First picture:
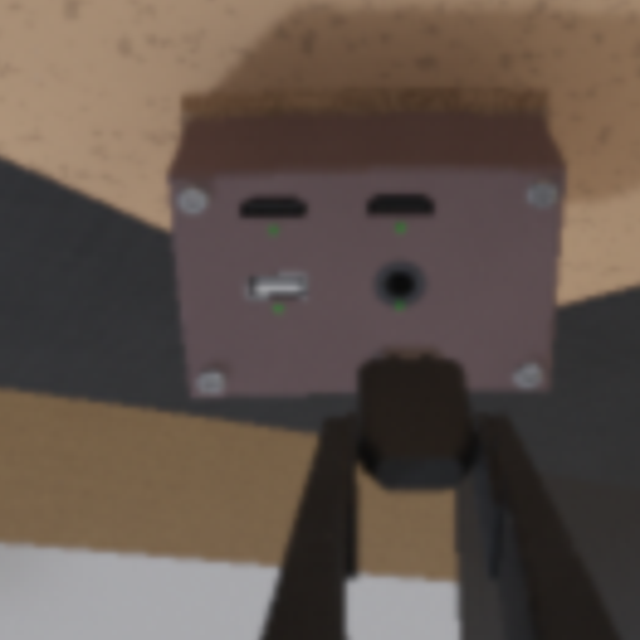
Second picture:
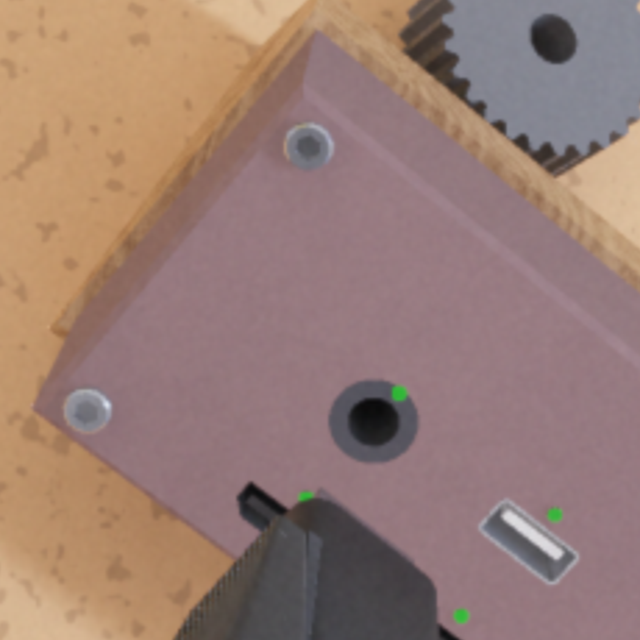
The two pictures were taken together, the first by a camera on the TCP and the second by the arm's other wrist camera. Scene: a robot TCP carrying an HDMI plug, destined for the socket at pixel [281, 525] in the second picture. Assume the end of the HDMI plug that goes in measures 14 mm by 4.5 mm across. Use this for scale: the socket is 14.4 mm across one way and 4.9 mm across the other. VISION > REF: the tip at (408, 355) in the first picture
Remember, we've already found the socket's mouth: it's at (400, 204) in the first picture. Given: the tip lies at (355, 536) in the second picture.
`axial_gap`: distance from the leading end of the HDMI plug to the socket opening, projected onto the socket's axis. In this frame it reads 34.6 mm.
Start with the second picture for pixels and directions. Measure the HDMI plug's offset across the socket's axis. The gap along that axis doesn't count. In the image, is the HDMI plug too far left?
No
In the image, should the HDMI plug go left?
Yes
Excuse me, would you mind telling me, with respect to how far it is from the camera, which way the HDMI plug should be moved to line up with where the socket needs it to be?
Farther from the camera
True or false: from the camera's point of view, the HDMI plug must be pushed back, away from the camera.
True
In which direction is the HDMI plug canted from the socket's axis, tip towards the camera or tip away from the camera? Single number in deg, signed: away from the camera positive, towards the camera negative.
0
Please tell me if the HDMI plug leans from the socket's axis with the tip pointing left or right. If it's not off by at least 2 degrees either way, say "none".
none
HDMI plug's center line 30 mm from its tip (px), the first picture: (416, 442)
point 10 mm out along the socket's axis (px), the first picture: (401, 222)
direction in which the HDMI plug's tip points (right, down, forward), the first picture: [-0.04, -0.66, 0.75]
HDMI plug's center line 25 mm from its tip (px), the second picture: (348, 633)
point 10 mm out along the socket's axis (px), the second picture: (276, 557)
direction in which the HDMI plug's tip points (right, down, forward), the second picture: [-0.01, -0.31, 0.95]
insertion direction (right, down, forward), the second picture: [-0.01, -0.31, 0.95]
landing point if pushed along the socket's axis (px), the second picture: (363, 428)
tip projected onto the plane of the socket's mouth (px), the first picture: (401, 277)
